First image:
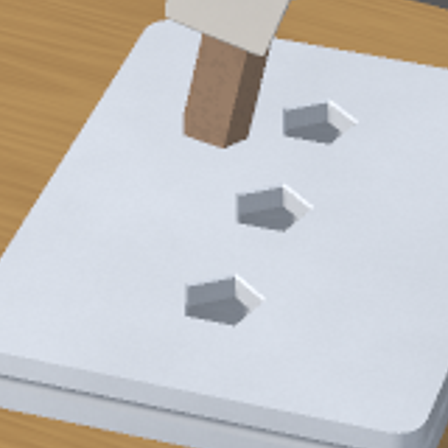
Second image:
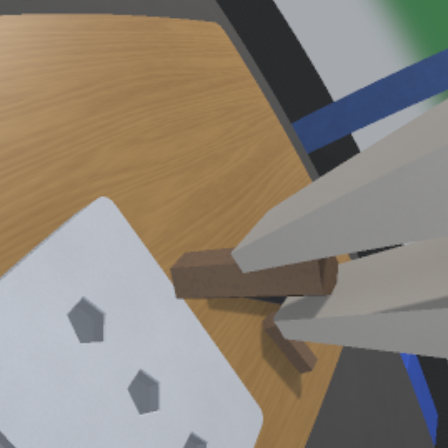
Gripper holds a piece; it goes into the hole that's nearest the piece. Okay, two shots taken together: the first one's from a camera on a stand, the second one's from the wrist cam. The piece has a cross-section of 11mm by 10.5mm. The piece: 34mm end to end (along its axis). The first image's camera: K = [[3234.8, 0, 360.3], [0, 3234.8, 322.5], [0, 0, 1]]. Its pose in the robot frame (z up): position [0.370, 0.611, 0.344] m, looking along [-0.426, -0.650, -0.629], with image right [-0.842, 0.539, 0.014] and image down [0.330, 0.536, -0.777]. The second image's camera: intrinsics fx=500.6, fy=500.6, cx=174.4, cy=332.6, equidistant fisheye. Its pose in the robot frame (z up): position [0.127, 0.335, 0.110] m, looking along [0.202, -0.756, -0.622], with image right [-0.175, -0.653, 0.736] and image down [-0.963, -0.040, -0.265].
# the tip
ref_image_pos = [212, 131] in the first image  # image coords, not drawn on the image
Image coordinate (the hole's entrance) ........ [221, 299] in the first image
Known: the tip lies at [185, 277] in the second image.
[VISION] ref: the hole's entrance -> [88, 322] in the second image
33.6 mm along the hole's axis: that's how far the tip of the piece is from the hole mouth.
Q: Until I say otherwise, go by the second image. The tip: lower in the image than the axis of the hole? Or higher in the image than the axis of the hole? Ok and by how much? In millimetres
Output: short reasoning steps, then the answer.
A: Tip at [185, 277], hole at [88, 322]
Gap along the axis ≈ 33.6 mm
Pushed straight in, it lands at [91, 320]
Its miss has a component of 0.8 px toward the top of the picture
Scale that way ≈ 3.74 px/mm
Offset = 0.8 / 3.74 = 0.2 mm
=> 0.2 mm higher
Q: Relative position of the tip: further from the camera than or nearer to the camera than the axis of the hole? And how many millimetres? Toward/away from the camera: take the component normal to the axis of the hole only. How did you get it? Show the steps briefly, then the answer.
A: The second image: tip at [185, 277], hole at [88, 322]
The first image: tip at [212, 131], hole at [221, 299]
Let g be the gap along the axis, d the offset away from the second image's camera, and s the offset downward in the second image
s ≈ -0.2 mm
In the second image it looks 23.7 mm out along the axis: 0.68 g + 0.73 d = 23.7
In the first image it looks -1.1 mm across the axis (right is positive): -0.79 d + 0.62 s = -1.1
Solving: g = 33.5 mm, d = 1.2 mm
=> 1.2 mm further
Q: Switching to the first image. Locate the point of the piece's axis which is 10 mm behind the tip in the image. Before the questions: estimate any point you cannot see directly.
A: [225, 75]
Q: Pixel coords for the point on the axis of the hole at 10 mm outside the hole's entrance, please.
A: [221, 251]
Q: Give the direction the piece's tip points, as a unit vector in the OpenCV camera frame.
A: [-0.23, 0.86, 0.46]
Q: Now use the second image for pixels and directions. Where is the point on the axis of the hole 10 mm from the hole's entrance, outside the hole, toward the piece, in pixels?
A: [113, 311]
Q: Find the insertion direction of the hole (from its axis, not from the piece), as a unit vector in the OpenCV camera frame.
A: [-0.74, 0.26, 0.62]
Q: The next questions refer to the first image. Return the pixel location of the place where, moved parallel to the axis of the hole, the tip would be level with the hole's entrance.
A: [215, 297]
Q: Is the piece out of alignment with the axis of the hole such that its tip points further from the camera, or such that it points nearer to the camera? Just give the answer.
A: nearer
